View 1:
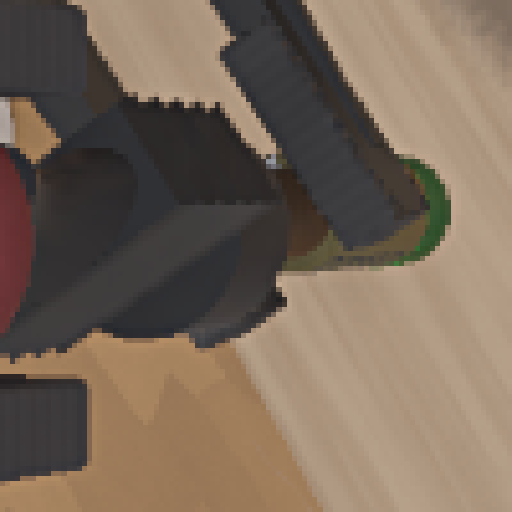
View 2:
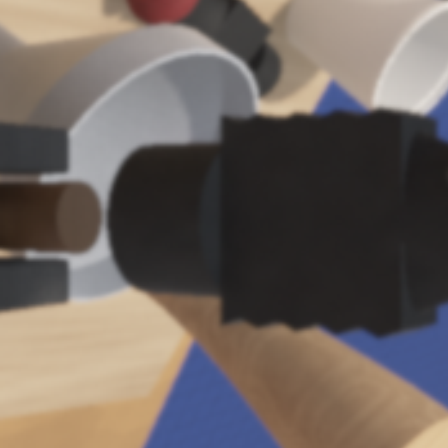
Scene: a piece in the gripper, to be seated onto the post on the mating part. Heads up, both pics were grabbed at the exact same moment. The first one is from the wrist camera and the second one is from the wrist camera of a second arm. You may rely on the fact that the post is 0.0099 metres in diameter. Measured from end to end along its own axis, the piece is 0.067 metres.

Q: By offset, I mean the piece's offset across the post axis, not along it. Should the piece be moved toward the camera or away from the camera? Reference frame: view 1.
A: away from the camera
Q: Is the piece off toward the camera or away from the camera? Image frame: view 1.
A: toward the camera
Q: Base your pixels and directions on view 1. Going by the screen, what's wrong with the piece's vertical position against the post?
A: It's low
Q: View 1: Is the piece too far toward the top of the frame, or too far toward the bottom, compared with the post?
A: Too far toward the bottom
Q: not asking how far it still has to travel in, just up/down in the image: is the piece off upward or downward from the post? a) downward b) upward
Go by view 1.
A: a
